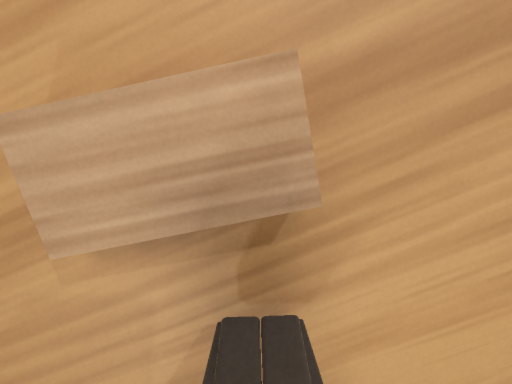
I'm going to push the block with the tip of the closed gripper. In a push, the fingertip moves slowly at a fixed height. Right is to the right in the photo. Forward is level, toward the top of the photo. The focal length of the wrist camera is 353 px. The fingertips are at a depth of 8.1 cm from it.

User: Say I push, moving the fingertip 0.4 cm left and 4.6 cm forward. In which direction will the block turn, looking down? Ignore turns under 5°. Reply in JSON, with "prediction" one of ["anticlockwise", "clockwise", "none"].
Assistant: {"prediction": "anticlockwise"}
